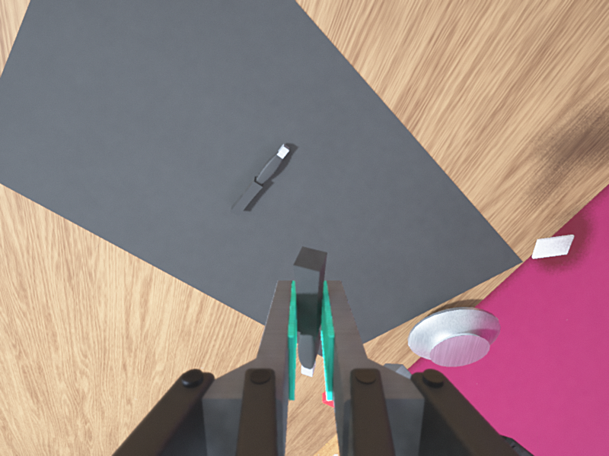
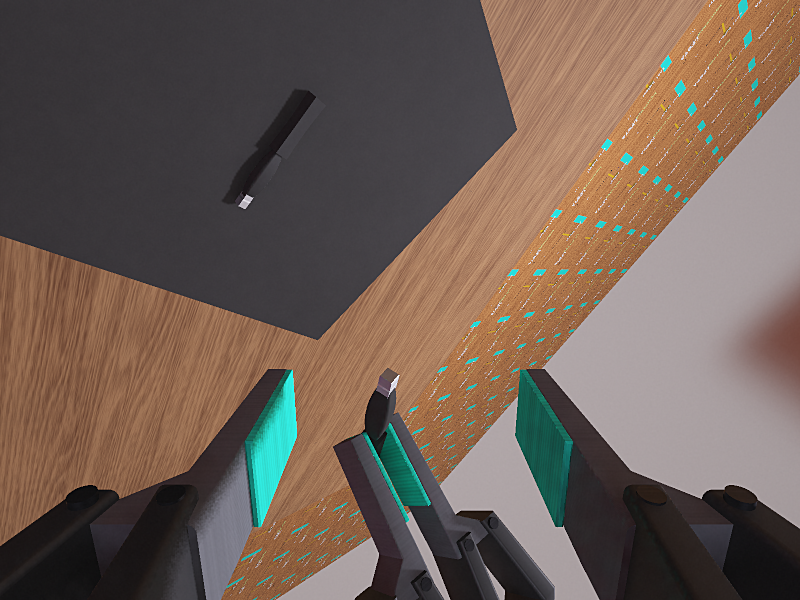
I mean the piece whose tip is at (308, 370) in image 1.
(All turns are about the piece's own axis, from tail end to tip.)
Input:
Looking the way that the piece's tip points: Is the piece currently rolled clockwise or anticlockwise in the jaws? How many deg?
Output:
Clockwise, 18.9 deg
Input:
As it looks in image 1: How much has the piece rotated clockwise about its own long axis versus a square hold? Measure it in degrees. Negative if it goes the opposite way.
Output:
18.9
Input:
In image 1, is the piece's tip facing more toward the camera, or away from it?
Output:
Away
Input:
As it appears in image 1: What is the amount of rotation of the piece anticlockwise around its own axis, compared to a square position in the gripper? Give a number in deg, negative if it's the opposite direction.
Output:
-18.9
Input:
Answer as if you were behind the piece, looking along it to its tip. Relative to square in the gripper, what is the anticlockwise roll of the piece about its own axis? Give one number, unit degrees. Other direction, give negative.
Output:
-18.9
